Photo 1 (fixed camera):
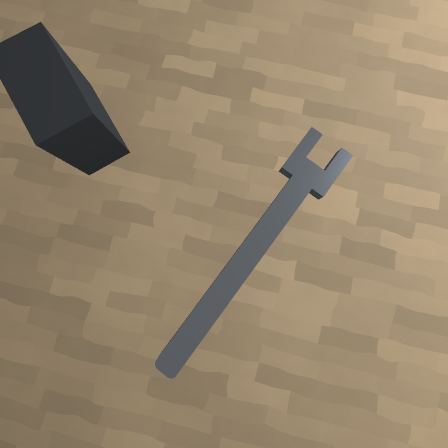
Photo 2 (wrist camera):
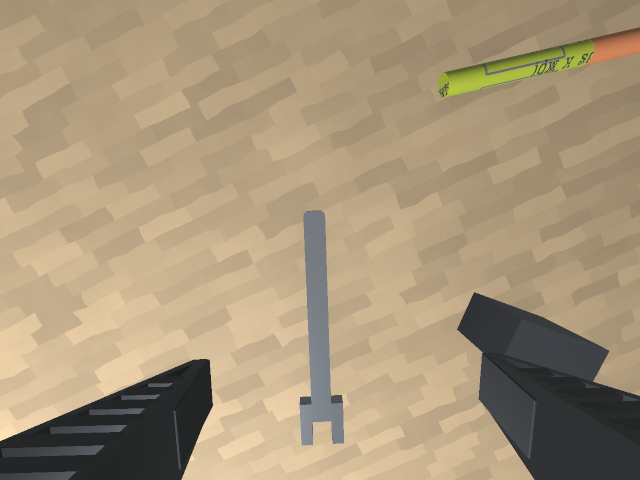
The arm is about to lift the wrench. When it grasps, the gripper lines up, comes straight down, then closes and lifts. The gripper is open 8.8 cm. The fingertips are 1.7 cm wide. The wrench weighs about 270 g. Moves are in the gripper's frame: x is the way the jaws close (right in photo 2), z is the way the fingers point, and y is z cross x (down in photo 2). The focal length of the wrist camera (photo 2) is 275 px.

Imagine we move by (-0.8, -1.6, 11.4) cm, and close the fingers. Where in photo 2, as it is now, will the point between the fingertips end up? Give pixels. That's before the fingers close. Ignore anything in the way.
(317, 259)

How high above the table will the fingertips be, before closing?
1.7 cm

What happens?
The fingers miss it, and close on air.

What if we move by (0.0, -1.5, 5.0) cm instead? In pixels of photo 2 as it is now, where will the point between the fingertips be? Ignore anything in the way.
(335, 288)

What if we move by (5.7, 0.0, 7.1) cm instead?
(430, 299)

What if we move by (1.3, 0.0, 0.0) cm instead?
(386, 378)

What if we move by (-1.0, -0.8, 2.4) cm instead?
(315, 325)
